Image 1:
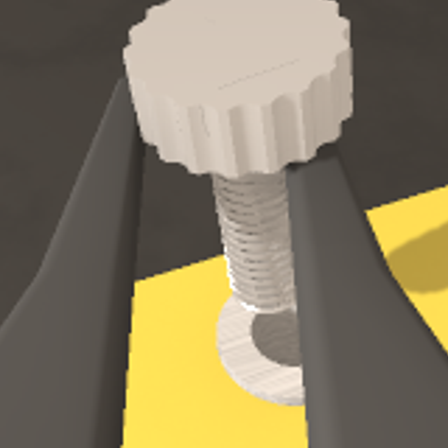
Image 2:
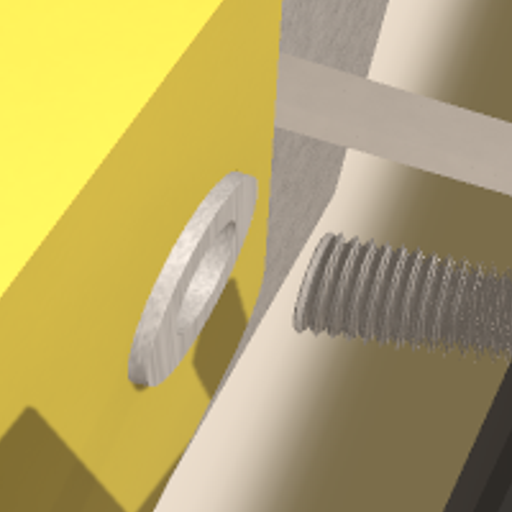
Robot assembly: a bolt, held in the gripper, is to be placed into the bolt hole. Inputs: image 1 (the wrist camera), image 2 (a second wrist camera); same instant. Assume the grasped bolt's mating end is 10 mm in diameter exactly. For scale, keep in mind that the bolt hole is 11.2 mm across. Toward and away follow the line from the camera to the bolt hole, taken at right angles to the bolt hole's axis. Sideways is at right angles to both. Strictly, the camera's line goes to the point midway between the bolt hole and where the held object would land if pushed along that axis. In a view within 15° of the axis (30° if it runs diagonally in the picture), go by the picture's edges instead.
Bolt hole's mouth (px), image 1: [292, 330]
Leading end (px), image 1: [268, 285]
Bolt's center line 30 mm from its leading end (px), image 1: [244, 105]
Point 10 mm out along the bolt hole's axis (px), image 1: [293, 282]
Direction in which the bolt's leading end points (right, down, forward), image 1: [0.13, 0.80, 0.58]
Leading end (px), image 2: [311, 280]
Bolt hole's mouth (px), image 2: [207, 276]
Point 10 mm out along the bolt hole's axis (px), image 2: [307, 302]
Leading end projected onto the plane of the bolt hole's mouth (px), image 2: [212, 254]
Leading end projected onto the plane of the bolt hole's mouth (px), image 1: [268, 332]

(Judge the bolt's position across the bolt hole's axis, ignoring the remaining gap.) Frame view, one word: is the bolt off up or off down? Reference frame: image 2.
up

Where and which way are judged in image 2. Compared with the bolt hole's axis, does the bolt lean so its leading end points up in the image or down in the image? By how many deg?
Down, 5°

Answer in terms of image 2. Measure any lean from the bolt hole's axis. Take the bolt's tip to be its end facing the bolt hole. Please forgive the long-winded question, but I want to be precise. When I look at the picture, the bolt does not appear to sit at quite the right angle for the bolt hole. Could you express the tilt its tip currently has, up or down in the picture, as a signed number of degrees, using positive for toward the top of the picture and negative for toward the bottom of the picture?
-5°

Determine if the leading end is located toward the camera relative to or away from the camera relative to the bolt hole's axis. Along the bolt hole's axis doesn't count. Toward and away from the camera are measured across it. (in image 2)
Toward

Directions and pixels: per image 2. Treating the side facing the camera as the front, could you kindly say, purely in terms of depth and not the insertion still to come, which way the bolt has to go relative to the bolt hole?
Toward the back

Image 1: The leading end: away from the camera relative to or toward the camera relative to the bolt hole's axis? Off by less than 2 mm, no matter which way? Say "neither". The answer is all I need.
neither

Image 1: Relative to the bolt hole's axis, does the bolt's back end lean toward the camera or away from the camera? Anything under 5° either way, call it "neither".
neither

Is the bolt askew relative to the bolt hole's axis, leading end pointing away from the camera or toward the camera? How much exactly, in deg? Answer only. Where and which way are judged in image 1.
Toward, 1°
